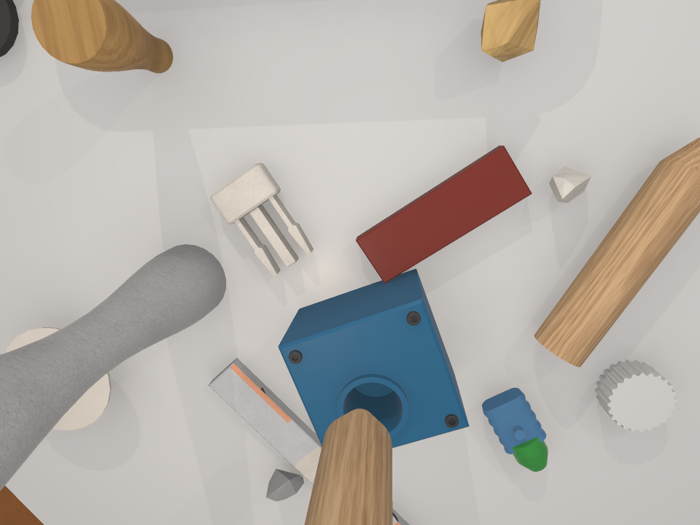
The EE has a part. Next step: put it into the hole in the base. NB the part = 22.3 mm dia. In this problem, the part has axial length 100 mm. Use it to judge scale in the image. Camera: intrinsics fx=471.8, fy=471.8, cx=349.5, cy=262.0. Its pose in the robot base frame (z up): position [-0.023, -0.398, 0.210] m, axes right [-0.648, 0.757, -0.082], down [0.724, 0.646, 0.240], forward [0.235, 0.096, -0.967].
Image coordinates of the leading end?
[360, 421]
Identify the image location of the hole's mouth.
[372, 409]
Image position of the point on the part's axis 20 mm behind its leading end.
[356, 457]
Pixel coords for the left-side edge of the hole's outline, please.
[343, 406]
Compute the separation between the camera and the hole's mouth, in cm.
19.0 cm
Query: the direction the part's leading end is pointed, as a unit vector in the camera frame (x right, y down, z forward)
[0.08, -0.24, 0.97]
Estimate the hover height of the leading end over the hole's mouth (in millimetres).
14.2
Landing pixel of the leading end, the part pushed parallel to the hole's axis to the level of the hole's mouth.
[362, 400]
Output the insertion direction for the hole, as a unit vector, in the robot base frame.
[0.00, 0.00, -1.00]
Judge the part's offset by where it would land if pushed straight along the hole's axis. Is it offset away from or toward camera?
Toward
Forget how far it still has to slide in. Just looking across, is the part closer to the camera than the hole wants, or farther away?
closer
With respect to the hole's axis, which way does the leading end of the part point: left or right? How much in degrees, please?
0.0 degrees
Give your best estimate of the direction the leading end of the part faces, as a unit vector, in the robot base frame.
[0.00, 0.00, -1.00]
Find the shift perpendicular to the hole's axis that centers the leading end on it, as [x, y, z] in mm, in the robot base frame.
[0.4, 5.6, 0.0]
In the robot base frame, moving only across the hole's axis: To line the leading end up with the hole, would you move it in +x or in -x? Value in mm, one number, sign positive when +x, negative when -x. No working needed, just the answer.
+0.4
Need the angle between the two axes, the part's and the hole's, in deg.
0.0
